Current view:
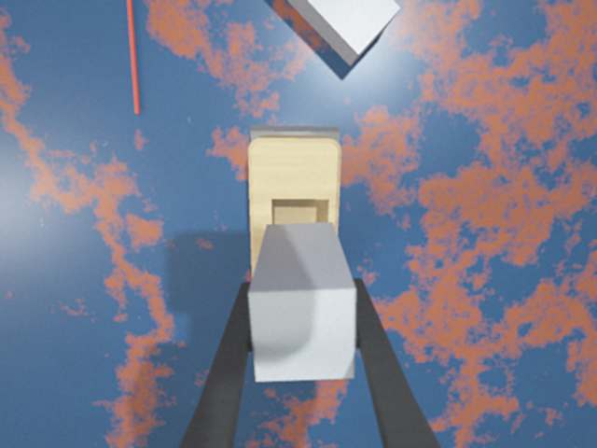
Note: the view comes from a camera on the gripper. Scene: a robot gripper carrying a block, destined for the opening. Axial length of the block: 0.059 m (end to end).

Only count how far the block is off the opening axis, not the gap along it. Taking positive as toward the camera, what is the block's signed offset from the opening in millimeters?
-1.1 mm
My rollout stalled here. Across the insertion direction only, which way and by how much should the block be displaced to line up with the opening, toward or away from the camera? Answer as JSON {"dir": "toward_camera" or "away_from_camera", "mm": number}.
{"dir": "toward_camera", "mm": 1.1}
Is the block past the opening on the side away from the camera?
Yes
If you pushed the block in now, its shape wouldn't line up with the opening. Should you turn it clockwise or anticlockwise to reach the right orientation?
Turn it clockwise.
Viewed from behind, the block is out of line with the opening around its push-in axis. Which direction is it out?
Counterclockwise
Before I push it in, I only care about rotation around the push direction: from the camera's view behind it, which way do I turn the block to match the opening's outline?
Clockwise
